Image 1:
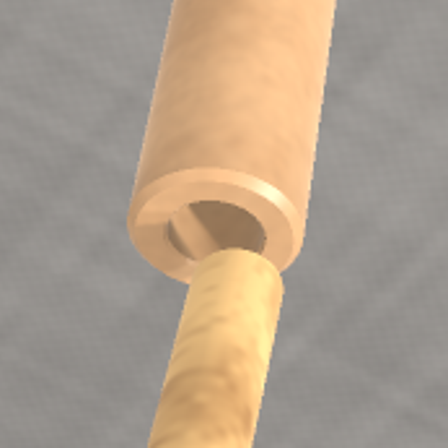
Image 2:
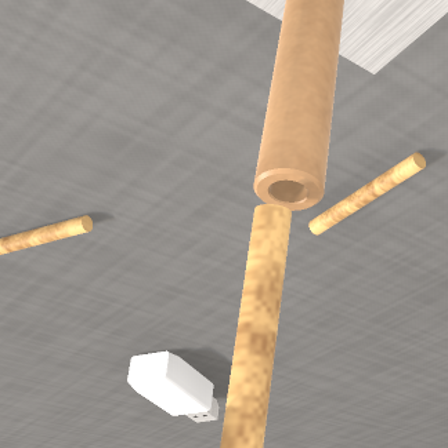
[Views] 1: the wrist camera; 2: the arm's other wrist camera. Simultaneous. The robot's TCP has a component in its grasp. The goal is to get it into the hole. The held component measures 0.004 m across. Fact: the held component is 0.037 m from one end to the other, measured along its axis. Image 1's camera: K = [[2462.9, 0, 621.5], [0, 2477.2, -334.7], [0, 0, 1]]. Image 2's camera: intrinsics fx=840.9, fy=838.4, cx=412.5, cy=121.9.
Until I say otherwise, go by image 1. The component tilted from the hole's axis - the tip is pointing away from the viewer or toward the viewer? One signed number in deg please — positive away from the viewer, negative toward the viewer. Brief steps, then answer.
If it were straight, the component would be seen about 50° from end-on
It's seen about 38° from end-on
Its rear end leans 50 - 38 = 12° toward the viewer, so its tip points away from the viewer
So: 12
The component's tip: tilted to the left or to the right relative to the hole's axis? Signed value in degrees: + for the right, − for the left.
3
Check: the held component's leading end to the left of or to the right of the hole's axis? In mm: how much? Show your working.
Tip at (237, 287), hole at (214, 236)
Gap along the axis ≈ 2.8 mm
Pushed straight in, it lands at (245, 238)
Its miss has a component of 30.6 px to the right
Scale that way ≈ 22.66 px/mm
Offset = 30.6 / 22.66 = 1.4 mm
So: 1.4 mm right
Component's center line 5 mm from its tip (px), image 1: (219, 362)
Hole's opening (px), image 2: (288, 192)
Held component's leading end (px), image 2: (273, 211)
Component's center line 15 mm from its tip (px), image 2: (254, 349)
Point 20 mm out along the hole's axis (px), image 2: (264, 361)
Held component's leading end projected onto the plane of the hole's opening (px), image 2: (276, 190)
